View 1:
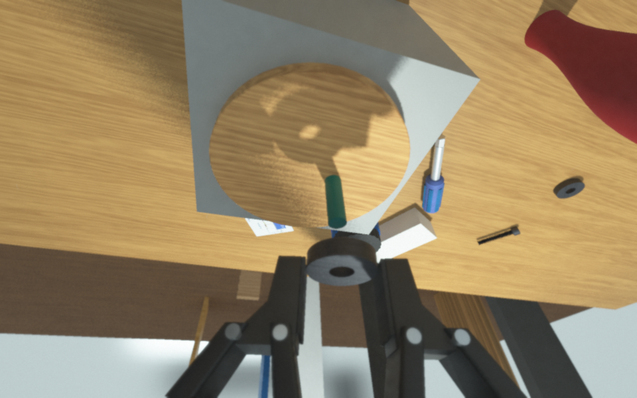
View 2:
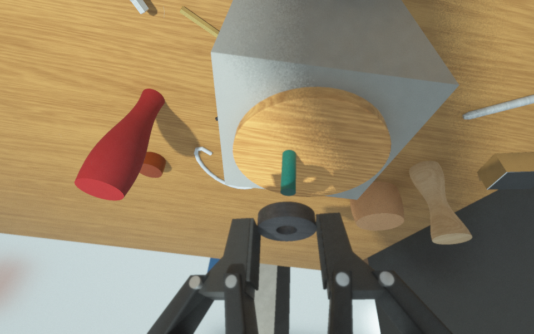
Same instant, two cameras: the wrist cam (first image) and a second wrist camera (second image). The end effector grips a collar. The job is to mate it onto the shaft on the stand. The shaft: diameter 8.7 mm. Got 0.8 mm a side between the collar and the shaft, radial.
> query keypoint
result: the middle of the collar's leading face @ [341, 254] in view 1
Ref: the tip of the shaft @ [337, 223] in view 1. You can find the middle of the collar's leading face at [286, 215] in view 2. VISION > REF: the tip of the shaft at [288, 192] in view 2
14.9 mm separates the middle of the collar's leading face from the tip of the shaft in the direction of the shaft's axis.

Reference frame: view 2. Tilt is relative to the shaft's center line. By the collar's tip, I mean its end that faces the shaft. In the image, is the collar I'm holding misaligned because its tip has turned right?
No

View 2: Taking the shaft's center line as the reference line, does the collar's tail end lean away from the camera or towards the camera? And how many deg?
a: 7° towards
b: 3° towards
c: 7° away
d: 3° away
b

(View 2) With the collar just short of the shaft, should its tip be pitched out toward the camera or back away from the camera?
Out toward the camera

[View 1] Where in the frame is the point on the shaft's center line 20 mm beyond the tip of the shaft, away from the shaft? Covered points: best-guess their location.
[341, 262]

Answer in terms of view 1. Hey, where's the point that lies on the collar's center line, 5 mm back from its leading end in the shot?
[341, 265]

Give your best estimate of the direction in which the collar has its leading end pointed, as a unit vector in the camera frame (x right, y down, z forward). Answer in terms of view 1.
[0.02, -0.78, 0.63]

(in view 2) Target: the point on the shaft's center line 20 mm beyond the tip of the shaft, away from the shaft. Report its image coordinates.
[287, 226]

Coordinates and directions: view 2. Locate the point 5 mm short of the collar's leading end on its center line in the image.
[286, 224]

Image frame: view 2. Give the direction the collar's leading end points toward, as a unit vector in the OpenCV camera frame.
[0.02, -0.78, 0.63]

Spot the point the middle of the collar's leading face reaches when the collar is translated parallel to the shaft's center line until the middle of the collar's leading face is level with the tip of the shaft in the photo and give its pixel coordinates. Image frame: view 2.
[286, 190]

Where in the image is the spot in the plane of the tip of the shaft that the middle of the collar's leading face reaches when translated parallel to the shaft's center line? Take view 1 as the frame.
[338, 226]
